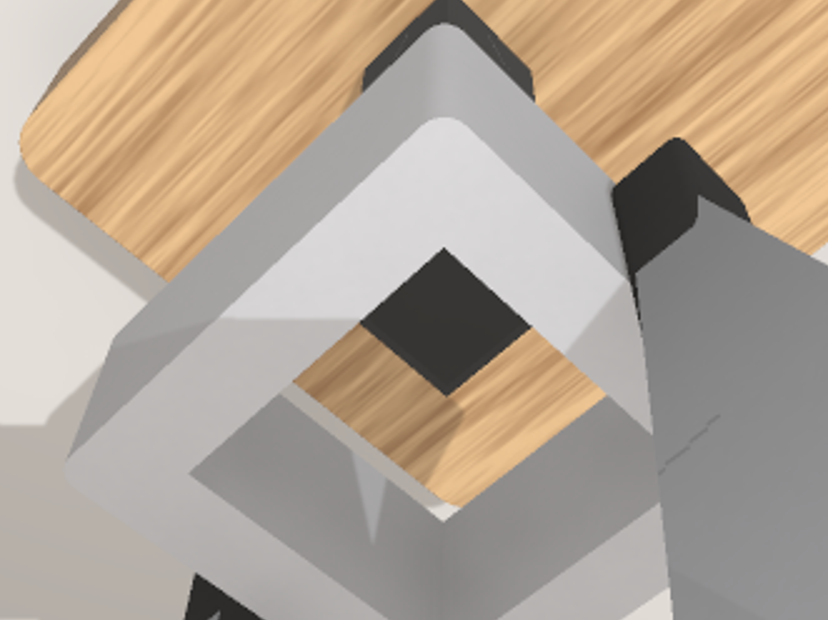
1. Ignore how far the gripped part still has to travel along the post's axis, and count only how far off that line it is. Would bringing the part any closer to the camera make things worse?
Yes
